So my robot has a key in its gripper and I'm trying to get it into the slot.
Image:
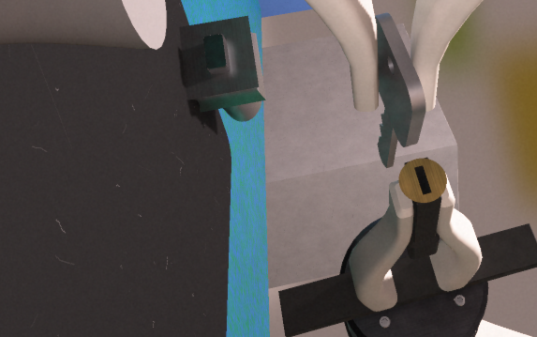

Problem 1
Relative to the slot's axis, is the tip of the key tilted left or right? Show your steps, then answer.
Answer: Tip at (384, 158)
50 mm back along its center line: (397, 67)
If it were straight, that would be at (380, 52)
The difference has a component of 17.2 px right
At about 4.67 px/mm, that's 17.2 / 4.67 = 3.7 mm
Its back end leans asin(3.7 / 50) = 4° that way, so its tip points left
Answer: left
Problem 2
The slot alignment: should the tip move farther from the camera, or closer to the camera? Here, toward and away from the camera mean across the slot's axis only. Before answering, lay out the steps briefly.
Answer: Tip at (384, 158), slot at (422, 180)
Gap along the axis ≈ 7.5 mm
Pushed straight in, it lands at (384, 169)
Its miss has a component of 8.9 px farther from the camera
Scale that way ≈ 3.08 px/mm
Offset = 8.9 / 3.08 = 2.9 mm
Answer: closer
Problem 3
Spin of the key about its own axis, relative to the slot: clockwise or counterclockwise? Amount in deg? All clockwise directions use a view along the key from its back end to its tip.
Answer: 5 degrees counterclockwise
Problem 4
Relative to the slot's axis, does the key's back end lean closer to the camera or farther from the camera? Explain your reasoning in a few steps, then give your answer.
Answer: Tip at (384, 158)
50 mm back along its center line: (397, 67)
If it were straight, that would be at (380, 52)
The difference has a component of 14.0 px closer to the camera
At about 3.75 px/mm, that's 14.0 / 3.75 = 3.7 mm
Its back end leans asin(3.7 / 50) = 4° that way, so its tip points farther from the camera
Answer: closer
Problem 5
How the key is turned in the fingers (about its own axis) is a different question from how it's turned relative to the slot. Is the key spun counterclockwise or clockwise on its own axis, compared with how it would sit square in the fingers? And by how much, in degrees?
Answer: 20 degrees counterclockwise
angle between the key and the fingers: 6 degrees
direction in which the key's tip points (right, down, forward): [-0.07, 0.50, 0.86]
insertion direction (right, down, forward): [0.00, 0.56, 0.83]
